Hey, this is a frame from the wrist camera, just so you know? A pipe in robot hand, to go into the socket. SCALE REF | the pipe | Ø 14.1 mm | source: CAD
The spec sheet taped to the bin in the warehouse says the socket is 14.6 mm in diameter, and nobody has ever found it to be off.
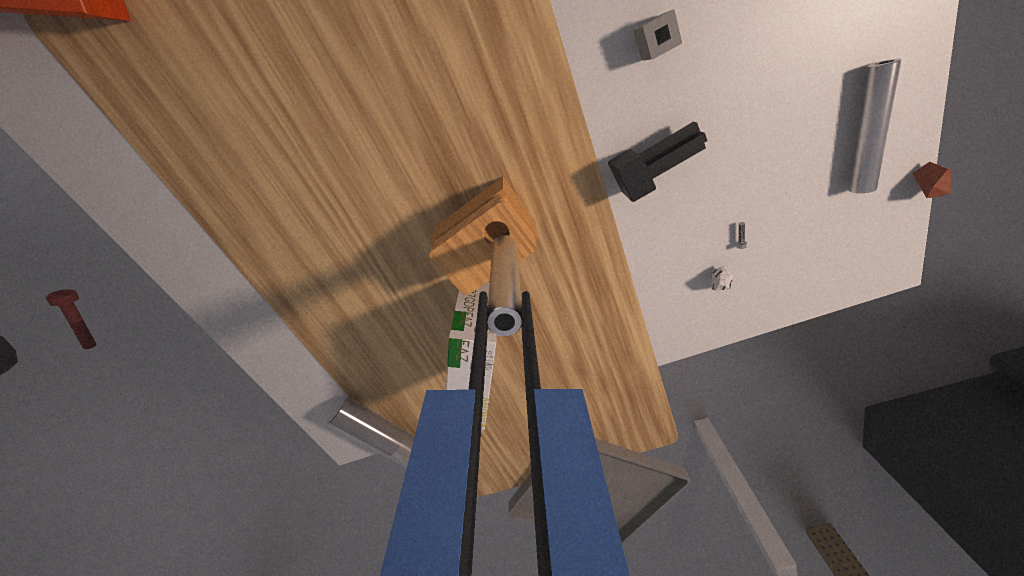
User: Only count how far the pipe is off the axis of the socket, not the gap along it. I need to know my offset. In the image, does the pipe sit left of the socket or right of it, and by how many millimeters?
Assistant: Right of it, 5 mm
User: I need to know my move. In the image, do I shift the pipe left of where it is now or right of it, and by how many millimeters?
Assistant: Left of it, 5 mm
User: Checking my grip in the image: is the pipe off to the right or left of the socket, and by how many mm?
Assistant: Right, 5 mm
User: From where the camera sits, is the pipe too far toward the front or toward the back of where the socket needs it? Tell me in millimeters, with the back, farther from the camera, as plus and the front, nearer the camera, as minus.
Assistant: +5 mm
